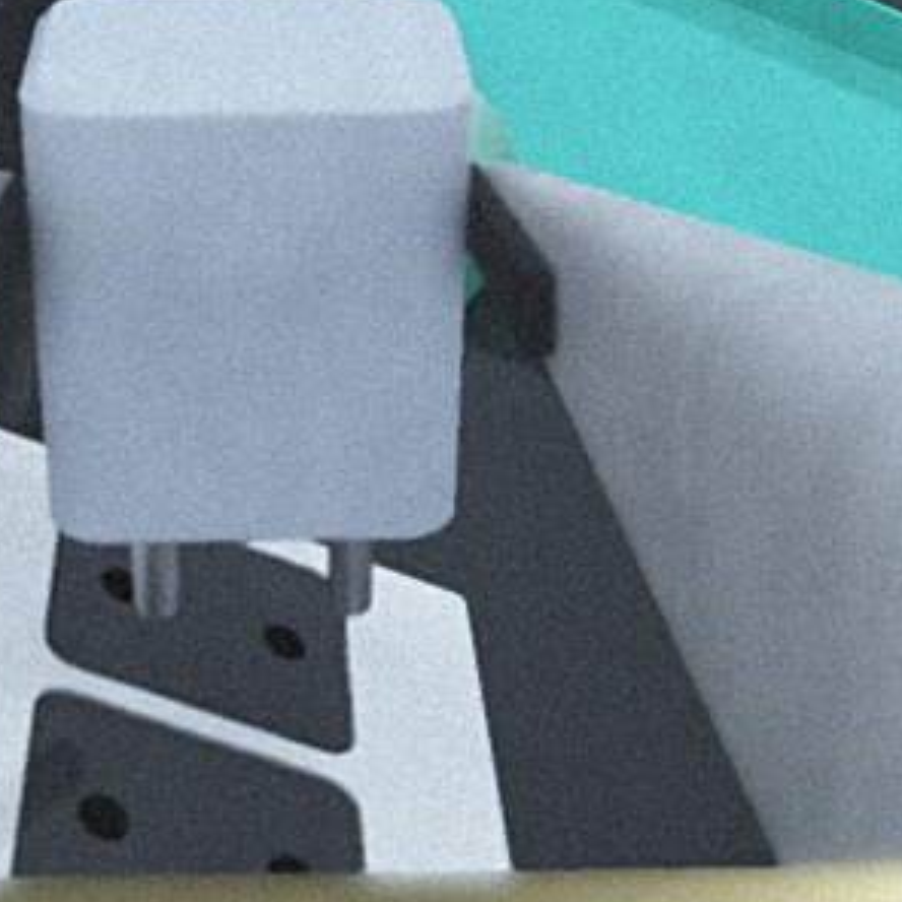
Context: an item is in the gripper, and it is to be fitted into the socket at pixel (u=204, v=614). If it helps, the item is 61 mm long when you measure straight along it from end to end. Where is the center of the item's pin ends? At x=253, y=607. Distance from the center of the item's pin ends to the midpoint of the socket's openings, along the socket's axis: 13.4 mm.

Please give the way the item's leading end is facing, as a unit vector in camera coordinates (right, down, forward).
[0.01, 0.91, 0.41]

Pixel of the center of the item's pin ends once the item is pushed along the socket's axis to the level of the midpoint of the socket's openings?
x=198, y=702

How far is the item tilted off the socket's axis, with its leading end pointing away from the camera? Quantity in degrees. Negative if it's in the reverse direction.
9

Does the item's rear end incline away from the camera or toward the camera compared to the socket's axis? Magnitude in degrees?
9 degrees toward

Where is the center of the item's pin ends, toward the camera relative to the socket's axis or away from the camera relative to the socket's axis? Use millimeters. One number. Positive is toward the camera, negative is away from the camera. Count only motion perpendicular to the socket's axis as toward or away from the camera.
12

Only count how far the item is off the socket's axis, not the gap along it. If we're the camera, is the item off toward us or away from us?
toward us

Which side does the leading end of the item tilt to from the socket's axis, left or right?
Right
